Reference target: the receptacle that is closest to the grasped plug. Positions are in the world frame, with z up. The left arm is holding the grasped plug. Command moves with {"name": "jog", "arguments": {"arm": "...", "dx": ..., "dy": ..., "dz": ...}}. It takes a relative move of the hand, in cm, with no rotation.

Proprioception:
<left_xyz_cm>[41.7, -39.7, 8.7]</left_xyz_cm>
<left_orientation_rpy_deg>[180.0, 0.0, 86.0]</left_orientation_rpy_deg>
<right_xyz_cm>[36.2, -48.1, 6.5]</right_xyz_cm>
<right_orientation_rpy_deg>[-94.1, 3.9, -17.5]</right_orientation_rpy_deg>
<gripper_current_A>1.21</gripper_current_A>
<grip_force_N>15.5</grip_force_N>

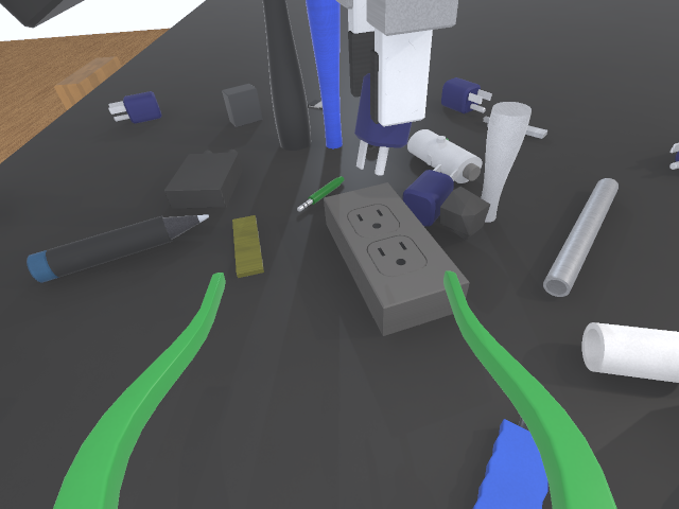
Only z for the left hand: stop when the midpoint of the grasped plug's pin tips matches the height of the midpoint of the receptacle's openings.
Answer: {"name": "jog", "arguments": {"arm": "left", "dx": 0.0, "dy": 0.0, "dz": -3.2}}
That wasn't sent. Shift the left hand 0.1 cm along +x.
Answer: {"name": "jog", "arguments": {"arm": "left", "dx": 0.1, "dy": 0.0, "dz": 0.0}}
